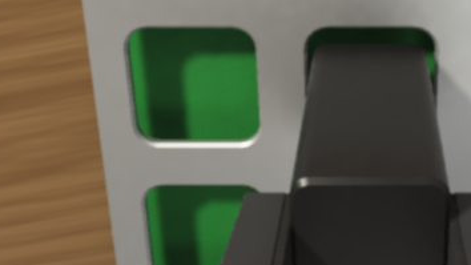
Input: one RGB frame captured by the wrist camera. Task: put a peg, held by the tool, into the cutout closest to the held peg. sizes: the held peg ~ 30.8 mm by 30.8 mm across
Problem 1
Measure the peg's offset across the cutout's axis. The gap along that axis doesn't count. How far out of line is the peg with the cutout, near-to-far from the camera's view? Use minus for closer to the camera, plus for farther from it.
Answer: +1.6 mm
